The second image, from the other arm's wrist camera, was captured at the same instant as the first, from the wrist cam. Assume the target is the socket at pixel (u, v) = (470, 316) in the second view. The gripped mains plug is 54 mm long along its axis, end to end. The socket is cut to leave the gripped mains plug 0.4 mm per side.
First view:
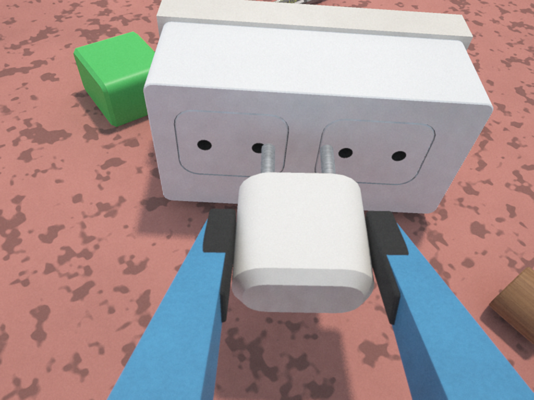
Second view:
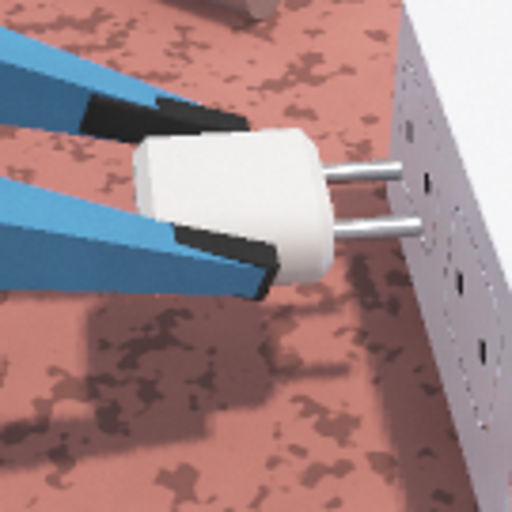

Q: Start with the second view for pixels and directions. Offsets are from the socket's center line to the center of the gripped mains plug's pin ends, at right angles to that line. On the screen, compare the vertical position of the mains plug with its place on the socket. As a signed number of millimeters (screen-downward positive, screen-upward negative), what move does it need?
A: +24 mm
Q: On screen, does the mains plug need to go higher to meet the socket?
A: No
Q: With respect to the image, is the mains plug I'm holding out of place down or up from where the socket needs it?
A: up
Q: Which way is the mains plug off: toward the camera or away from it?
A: Away from the camera, 15 mm.
